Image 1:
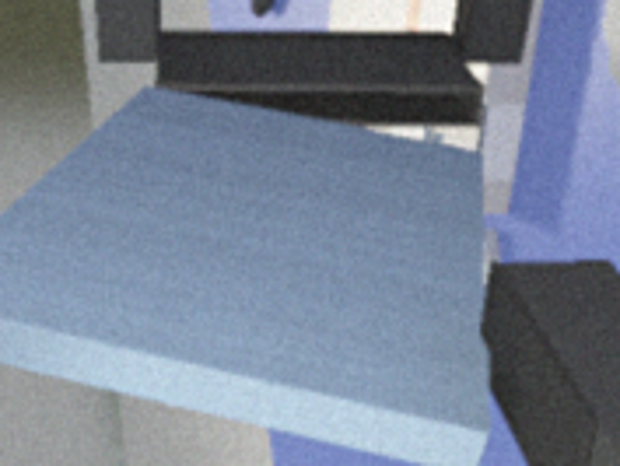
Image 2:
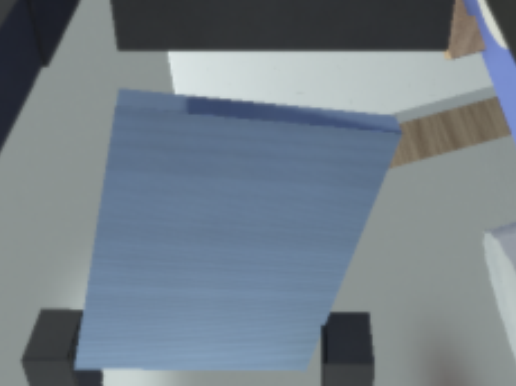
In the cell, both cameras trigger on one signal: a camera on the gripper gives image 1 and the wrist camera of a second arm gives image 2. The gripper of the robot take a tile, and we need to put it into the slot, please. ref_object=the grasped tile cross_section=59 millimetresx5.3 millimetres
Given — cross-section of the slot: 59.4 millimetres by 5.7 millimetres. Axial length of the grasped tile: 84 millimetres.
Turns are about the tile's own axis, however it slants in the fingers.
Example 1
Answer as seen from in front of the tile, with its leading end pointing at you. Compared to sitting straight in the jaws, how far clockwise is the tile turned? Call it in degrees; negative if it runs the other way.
-8
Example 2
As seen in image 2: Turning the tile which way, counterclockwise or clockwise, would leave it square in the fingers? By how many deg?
Clockwise, 8°
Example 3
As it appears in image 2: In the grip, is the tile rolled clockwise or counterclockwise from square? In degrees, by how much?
Counterclockwise, 8°
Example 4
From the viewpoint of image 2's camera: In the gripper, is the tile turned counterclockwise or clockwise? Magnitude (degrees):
Counterclockwise, 8°
